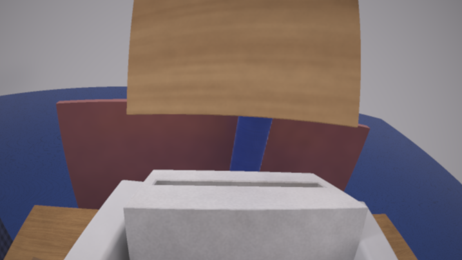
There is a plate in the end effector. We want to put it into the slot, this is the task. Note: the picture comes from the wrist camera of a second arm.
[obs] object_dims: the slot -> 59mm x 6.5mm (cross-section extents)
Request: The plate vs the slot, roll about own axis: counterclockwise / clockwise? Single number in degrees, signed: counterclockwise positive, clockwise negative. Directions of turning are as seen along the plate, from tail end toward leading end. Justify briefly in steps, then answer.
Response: Across its leading end, its midline runs from [133, 114] to [355, 127]
Matched to the slot, that would run from [110, 115] to [337, 124]
So it's rolled about 25° clockwise
=> -25
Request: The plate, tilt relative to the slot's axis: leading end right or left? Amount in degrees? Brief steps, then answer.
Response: Leading end at [229, 115]
20 mm back along its center line: [232, 35]
If it were straight, that would be at [232, 35]
The difference has a component of 0.0 px left
At about 4.18 px/mm, that's 0.0 / 4.18 = 0.0 mm
Its tail end leans asin(0.0 / 20) = 0° that way
=> 0°
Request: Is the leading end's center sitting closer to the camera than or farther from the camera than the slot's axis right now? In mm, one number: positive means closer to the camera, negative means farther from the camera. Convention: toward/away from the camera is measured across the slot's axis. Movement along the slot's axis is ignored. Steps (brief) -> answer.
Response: Leading end at [229, 115], slot at [243, 183]
Gap along the axis ≈ 22.3 mm
Pushed straight in, it lands at [225, 203]
Its miss has a component of 21.2 px closer to the camera
Scale that way ≈ 1.03 px/mm
Offset = 21.2 / 1.03 = 20.6 mm
=> 20.6
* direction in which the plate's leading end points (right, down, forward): [-0.04, 0.96, 0.28]
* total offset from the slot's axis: 21.2 mm
